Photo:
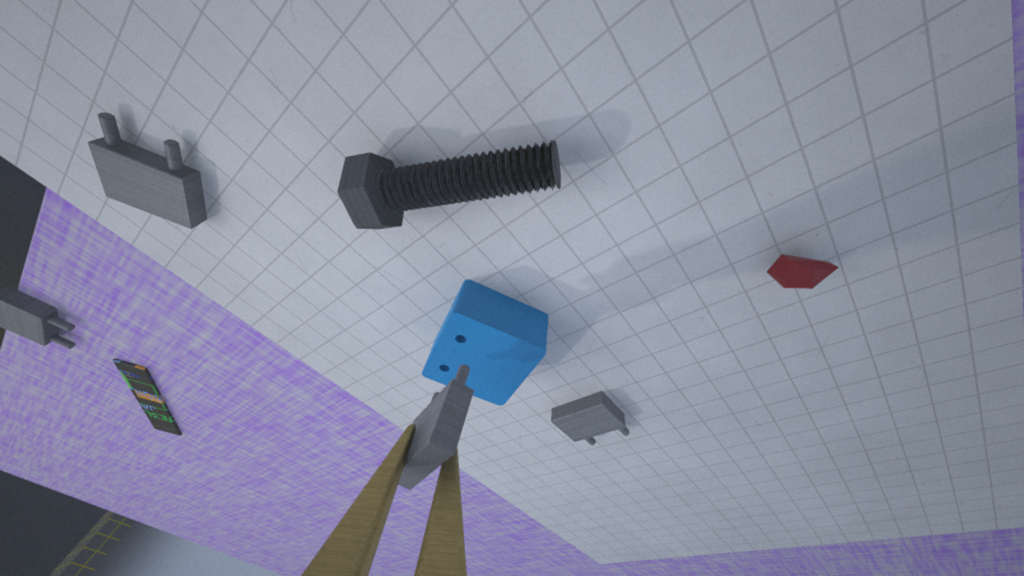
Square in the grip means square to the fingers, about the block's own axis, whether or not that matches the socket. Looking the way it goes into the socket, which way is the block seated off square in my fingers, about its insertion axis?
Clockwise
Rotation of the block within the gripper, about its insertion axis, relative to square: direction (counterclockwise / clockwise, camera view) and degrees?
clockwise, 29°
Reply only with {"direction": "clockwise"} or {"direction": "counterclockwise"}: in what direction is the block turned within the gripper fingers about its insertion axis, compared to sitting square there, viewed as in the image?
{"direction": "clockwise"}
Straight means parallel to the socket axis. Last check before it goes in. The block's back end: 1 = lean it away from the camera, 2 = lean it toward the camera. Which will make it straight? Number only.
1
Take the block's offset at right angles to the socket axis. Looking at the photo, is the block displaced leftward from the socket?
No
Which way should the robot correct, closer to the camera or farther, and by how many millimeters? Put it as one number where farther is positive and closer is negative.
+4.3 mm
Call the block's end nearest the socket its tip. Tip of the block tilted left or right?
Right
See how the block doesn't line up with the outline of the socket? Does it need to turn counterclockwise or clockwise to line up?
counterclockwise
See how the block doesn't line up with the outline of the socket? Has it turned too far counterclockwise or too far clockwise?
clockwise
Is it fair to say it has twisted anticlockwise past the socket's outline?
No
